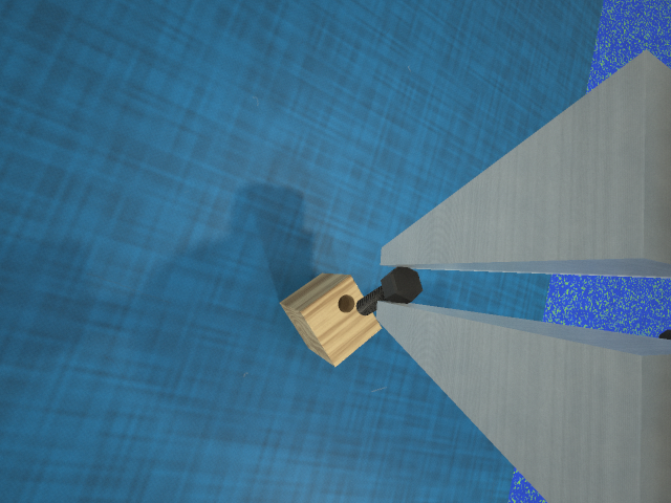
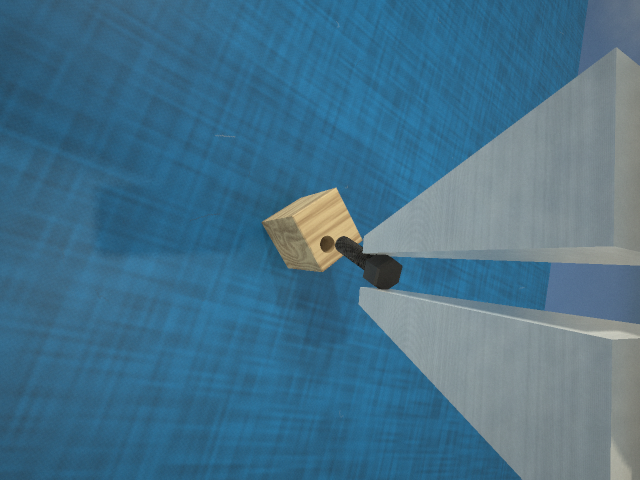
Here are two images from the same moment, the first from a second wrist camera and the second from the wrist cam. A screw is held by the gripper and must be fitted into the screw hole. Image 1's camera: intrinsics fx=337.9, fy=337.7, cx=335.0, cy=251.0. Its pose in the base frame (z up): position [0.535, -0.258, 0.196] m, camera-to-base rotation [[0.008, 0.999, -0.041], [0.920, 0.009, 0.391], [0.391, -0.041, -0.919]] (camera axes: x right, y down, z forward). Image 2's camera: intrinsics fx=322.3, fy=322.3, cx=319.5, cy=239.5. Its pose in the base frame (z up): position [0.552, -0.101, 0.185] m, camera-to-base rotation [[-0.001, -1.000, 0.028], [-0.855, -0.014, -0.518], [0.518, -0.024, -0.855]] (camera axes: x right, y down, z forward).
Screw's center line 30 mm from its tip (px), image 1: (400, 285)
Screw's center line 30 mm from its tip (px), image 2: (381, 270)
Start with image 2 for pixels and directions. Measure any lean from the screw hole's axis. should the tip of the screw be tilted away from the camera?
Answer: no
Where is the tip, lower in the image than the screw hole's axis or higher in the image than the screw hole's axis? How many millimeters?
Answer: 0 mm
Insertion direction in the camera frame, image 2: [-0.52, 0.02, 0.86]
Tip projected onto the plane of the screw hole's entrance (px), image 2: (325, 244)
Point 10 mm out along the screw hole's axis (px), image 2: (338, 244)
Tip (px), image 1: (363, 307)
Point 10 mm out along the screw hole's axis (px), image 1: (355, 306)
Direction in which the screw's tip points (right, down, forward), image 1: [-0.39, 0.40, 0.83]
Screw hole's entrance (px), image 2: (327, 244)
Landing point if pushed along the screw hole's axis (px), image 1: (349, 303)
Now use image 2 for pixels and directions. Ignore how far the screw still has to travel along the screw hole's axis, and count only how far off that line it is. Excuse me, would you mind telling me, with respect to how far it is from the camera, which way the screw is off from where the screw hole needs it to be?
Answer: Too near the camera
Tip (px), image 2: (341, 243)
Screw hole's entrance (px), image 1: (346, 303)
